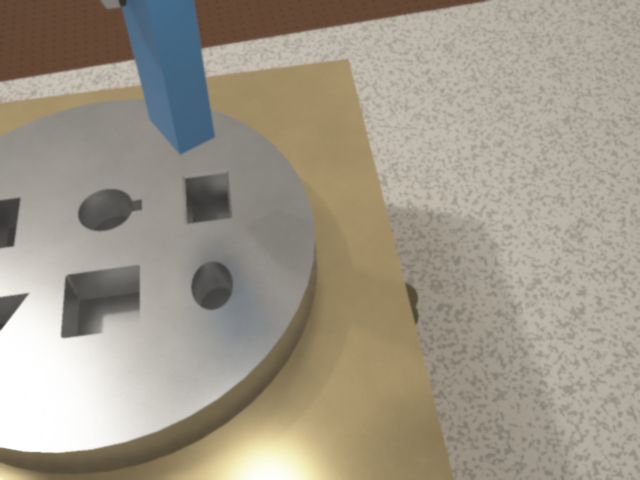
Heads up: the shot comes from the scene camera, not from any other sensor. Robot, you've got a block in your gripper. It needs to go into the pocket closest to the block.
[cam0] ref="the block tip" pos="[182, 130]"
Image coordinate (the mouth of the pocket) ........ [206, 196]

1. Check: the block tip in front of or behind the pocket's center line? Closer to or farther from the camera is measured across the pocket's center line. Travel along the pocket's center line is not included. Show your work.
Lower end at [182, 130], pocket at [206, 196]
Gap along the axis ≈ 49.3 mm
Pushed straight in, it lands at [202, 205]
Its miss has a component of 8.2 px toward the viewer
Scale that way ≈ 1.58 px/mm
Offset = 8.2 / 1.58 = 5.2 mm
=> In front

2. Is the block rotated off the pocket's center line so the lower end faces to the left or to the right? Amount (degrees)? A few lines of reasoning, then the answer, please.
Lower end at [182, 130]
50 mm back along its center line: [162, 31]
If it were straight, that would be at [156, 31]
The difference has a component of 5.7 px to the right
At about 2.75 px/mm, that's 5.7 / 2.75 = 2.1 mm
Its back end leans asin(2.1 / 50) = 2° that way, so its lower end points to the left
=> 2° left

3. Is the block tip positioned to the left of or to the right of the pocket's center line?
Left

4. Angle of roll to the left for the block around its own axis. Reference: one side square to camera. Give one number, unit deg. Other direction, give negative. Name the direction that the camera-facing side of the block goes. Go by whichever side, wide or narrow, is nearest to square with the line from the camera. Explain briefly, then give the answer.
Across its lower end, its midline runs from [166, 137] to [197, 122]
Square to the camera, that would run from [164, 133] to [200, 127]
So it's rolled about 22° to the right
=> -22

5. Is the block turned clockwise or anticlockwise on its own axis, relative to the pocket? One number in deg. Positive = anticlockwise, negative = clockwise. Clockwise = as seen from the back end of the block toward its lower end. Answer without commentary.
29

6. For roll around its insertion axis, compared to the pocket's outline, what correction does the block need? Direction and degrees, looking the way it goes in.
Clockwise 29°

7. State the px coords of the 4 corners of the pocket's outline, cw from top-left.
[184, 176], [225, 171], [229, 216], [186, 222]

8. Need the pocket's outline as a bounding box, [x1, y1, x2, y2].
[184, 171, 229, 222]

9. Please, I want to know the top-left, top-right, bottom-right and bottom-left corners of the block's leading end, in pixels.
[152, 121], [183, 107], [212, 138], [181, 154]

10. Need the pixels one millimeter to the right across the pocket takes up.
2.1

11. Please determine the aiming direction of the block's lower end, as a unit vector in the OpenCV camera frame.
[0.00, 0.61, 0.79]

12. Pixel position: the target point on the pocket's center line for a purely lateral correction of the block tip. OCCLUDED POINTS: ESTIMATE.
[187, 120]
